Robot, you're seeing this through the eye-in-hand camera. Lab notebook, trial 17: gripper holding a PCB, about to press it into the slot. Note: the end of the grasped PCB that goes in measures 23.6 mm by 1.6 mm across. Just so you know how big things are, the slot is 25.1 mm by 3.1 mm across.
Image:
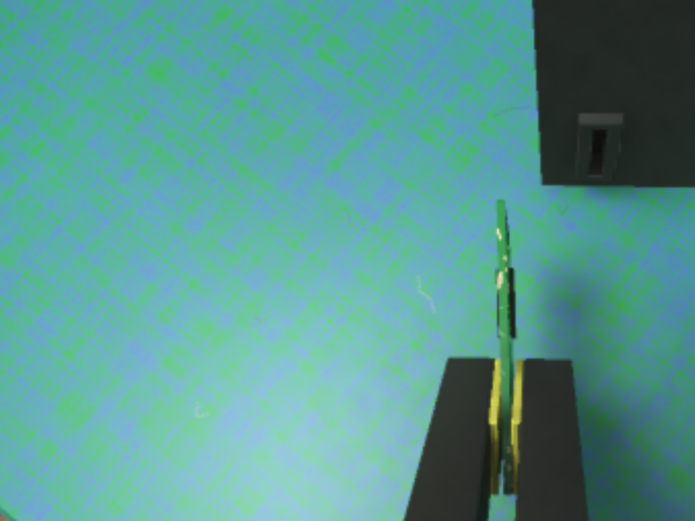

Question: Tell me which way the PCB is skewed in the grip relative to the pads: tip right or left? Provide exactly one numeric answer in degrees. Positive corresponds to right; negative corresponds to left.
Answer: -3
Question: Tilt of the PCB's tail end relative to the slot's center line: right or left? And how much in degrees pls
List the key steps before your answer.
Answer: Tip at (503, 219)
50 mm back along its center line: (509, 465)
If it were straight, that would be at (496, 465)
The difference has a component of 13.4 px right
At about 5.15 px/mm, that's 13.4 / 5.15 = 2.6 mm
Its tail end leans asin(2.6 / 50) = 3° that way, so its tip points left
Final answer: Right, 3°
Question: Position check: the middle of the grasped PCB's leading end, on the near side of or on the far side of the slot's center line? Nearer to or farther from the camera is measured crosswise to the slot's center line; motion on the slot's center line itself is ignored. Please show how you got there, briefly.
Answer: Tip at (503, 219), slot at (597, 155)
Gap along the axis ≈ 22.3 mm
Pushed straight in, it lands at (506, 118)
Its miss has a component of 34.9 px to the near side
Scale that way ≈ 2.0 px/mm
Offset = 34.9 / 2.0 = 17.4 mm
Final answer: Near side
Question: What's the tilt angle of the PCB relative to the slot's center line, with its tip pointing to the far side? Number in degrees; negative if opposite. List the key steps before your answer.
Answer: If it were straight, the PCB would be seen about 71° from end-on
It's seen about 71° from end-on
Its tail end leans 71 - 71 = 0°
Final answer: 0
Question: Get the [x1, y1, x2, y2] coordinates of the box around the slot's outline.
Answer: [588, 130, 608, 176]
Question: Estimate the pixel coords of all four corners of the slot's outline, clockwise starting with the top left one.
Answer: (593, 130), (608, 130), (601, 176), (588, 176)
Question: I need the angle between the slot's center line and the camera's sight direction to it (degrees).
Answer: 66°
